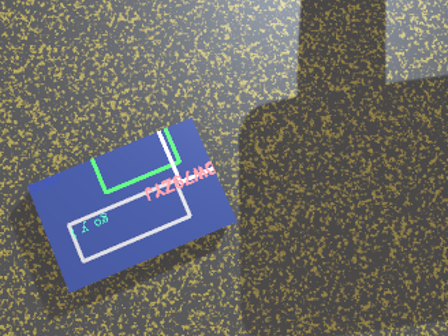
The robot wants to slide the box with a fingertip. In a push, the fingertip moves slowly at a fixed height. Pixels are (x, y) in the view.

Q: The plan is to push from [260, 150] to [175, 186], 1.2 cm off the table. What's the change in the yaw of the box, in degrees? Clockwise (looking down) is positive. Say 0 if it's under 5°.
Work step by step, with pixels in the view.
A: In the view, it goes mostly left.
The center of mass is at [131, 204].
The push's line passes through the center of mass.
Pushing left, through the center of mass, slides it with almost no turn.
Answer: 0
